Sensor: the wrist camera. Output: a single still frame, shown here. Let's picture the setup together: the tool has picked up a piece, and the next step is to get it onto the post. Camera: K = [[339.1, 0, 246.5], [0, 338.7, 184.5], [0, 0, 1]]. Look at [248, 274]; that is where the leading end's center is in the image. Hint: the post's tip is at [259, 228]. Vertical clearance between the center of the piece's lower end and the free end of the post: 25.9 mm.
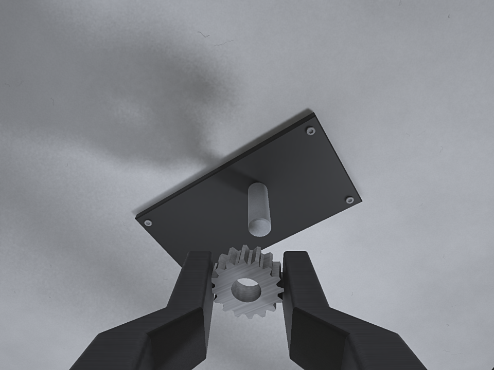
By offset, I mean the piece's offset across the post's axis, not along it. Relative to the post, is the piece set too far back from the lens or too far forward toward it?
Too far back from the lens, 2.1 mm.
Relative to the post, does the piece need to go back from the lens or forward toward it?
Forward toward the lens, 2.1 mm.
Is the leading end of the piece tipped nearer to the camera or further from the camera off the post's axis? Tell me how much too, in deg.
Further, 6 degrees
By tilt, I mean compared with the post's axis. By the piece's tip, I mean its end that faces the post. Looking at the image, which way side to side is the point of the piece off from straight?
Right
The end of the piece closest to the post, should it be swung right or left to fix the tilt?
It should be swung left.
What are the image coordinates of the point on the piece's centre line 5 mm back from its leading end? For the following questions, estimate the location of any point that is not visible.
[247, 283]
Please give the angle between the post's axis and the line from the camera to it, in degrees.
36 degrees
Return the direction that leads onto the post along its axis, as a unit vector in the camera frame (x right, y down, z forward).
[0.00, -0.49, 0.87]
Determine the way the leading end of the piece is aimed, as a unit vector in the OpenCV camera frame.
[0.11, -0.40, 0.91]
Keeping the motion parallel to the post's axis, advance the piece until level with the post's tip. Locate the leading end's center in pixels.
[248, 232]
